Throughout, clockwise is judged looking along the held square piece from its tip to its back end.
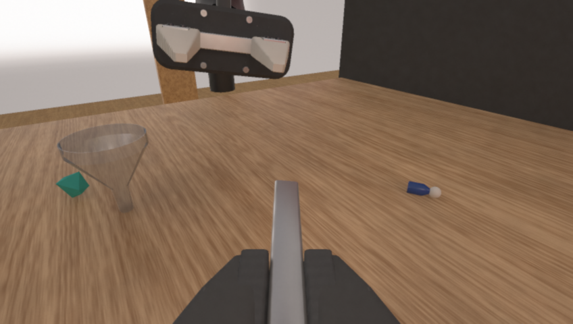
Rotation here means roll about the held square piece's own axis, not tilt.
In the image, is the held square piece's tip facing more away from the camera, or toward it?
Away
